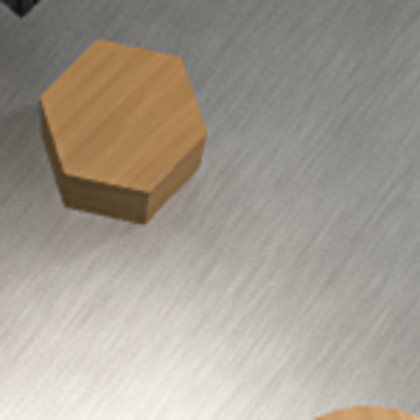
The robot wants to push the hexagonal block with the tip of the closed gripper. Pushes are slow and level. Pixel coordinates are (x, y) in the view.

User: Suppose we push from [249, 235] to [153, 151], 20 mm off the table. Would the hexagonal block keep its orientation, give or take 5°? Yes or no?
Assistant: Yes
